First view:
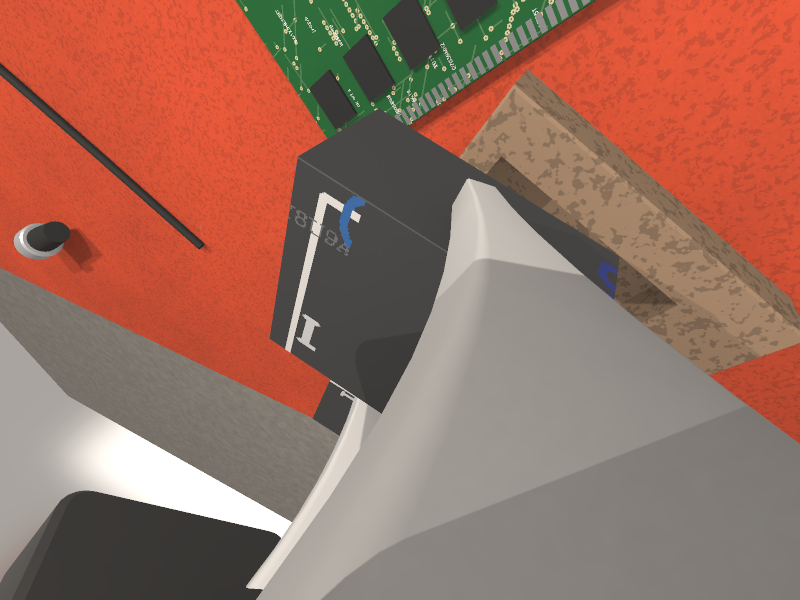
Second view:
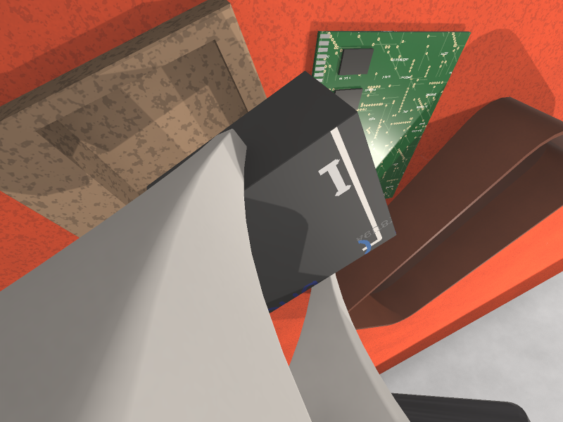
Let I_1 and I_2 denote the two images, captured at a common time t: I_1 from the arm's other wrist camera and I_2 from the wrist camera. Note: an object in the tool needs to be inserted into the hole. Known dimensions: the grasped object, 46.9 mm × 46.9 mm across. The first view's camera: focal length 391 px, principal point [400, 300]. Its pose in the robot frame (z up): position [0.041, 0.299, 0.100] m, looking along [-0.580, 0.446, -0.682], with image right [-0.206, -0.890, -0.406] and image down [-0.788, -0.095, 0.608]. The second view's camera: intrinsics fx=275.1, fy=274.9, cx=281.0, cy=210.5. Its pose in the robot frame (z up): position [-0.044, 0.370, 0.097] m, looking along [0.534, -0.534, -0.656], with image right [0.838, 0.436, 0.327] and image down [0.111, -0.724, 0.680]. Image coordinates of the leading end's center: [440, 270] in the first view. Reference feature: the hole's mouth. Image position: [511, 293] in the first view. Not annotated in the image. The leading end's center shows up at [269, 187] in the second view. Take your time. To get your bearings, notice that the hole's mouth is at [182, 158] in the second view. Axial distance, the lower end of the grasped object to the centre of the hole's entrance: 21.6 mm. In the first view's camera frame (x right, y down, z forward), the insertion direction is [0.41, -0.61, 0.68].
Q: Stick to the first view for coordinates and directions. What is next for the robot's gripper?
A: Turn the object 9 degrees clockwise, as seen from its tail end. Move the object 17 mm right and 15 mm to the far side. Then slide it straight in.
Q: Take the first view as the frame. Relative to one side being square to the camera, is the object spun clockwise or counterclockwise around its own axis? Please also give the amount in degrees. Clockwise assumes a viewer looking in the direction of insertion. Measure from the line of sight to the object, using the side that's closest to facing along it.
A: Counterclockwise, 1 degree
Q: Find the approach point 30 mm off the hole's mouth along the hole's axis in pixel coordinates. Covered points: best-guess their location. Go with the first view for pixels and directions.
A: [482, 375]
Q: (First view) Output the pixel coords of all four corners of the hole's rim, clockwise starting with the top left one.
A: [501, 156], [677, 304], [518, 384], [391, 284]
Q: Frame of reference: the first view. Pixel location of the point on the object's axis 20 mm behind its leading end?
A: [398, 333]
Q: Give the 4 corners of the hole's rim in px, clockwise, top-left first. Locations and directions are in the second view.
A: [35, 131], [215, 39], [278, 176], [162, 235]
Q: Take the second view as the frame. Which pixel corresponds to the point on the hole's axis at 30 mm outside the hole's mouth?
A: [193, 223]
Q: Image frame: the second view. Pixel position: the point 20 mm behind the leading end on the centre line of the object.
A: [294, 234]
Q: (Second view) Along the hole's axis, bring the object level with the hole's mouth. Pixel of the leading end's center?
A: [251, 149]
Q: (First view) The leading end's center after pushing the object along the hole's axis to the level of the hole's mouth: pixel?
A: [469, 222]
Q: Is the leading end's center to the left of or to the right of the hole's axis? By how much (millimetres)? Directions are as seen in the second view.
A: Right, 23 mm
